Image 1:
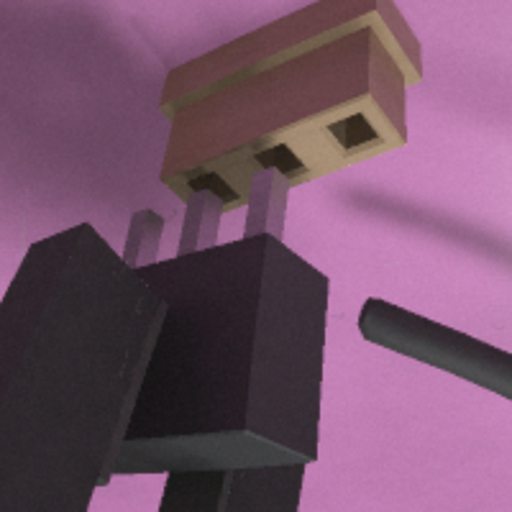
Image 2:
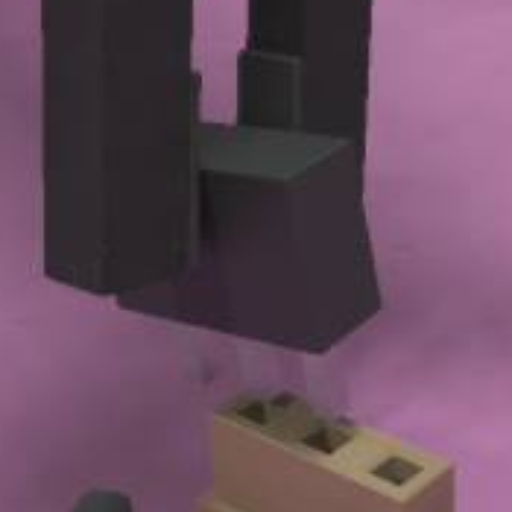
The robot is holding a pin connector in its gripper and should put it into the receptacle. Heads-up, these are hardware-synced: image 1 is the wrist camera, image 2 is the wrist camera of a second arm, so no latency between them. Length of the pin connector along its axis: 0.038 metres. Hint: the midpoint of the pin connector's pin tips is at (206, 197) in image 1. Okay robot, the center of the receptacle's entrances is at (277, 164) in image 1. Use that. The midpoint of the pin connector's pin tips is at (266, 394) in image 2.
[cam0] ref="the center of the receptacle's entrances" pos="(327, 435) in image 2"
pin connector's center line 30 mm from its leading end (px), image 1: (172, 398)
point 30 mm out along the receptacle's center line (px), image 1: (261, 355)
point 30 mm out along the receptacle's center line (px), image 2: (318, 233)
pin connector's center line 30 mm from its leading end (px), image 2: (221, 198)
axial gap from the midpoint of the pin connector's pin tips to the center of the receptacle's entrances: 1.9 mm
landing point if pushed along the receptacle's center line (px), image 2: (267, 405)
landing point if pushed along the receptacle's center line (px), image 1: (207, 187)
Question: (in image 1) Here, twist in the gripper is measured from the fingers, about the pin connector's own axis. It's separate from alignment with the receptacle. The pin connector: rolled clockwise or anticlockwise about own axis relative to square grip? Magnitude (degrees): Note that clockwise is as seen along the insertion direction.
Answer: 0°
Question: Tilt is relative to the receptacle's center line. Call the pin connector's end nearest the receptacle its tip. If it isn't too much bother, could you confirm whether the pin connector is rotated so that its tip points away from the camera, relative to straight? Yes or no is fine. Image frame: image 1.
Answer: No
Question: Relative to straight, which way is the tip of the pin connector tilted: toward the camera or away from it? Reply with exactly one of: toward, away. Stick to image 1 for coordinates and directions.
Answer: toward
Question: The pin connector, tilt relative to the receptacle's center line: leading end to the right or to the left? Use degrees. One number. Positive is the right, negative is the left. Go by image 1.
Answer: +2
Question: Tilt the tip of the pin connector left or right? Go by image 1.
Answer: Left
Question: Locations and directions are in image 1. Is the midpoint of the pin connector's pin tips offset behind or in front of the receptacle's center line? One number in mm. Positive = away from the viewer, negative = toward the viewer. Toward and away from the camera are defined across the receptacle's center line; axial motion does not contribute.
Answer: +7.2
